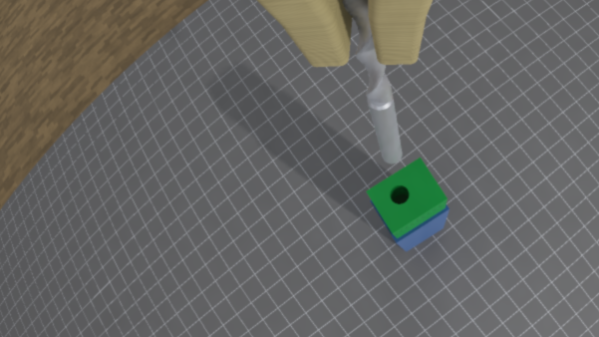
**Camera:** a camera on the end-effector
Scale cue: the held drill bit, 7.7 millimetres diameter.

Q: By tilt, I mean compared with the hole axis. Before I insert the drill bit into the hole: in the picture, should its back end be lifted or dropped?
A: Dropped
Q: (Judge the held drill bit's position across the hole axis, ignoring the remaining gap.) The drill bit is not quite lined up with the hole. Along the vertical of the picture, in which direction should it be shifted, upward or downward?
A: Downward
